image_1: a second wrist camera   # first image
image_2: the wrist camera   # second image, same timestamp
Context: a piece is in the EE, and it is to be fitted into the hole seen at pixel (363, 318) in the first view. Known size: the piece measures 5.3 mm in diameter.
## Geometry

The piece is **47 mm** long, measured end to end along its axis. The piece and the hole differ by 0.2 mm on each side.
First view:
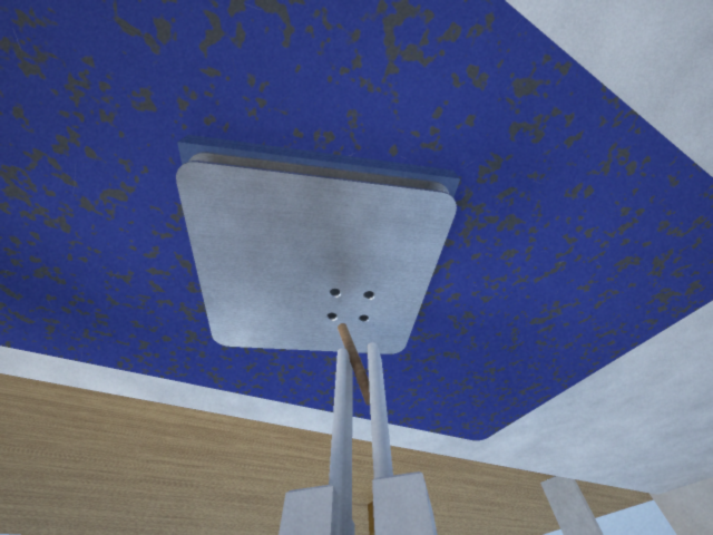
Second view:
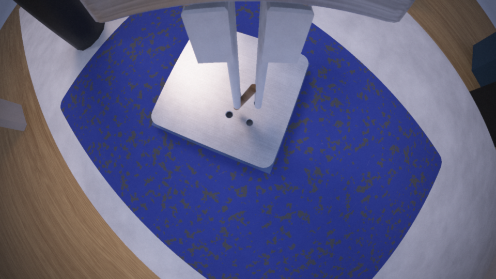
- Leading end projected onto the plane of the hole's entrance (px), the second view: [237, 110]
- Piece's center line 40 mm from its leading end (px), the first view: [365, 387]

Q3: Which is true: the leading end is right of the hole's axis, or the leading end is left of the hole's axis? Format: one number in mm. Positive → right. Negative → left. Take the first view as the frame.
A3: -12.8
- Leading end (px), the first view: [341, 326]

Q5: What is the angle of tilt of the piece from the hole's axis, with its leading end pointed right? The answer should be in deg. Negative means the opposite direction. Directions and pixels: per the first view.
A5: -16

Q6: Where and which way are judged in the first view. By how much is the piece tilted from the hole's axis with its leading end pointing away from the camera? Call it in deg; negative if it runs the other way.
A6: 3

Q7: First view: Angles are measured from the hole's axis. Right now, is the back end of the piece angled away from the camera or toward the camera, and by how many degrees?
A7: Toward the camera, 3 degrees
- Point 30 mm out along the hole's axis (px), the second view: [249, 114]
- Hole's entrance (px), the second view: [249, 122]
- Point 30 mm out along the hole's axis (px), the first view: [367, 361]

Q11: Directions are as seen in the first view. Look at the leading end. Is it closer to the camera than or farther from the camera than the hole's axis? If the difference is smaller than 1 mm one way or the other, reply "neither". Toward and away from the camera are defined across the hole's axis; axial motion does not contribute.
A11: Closer

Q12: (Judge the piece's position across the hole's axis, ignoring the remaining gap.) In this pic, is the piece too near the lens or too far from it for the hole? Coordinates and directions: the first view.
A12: Too near
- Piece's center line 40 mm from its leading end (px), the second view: [250, 91]
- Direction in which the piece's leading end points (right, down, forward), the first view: [-0.32, -0.54, 0.78]
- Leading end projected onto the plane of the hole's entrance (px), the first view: [341, 310]
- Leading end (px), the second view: [236, 107]

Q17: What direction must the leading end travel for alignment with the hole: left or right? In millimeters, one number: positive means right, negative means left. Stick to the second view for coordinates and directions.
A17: 10.8

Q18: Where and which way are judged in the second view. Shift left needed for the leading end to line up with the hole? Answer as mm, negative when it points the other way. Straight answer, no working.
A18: -10.8
